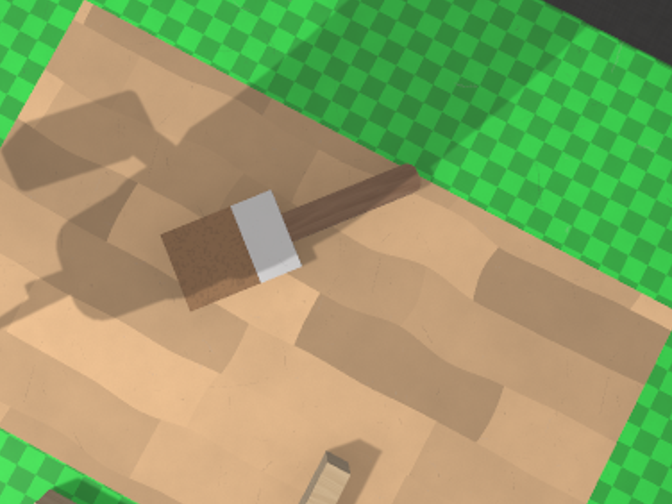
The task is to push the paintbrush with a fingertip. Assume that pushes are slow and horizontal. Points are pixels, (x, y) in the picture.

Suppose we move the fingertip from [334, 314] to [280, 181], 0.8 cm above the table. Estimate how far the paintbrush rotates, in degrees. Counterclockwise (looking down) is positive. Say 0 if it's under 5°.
31
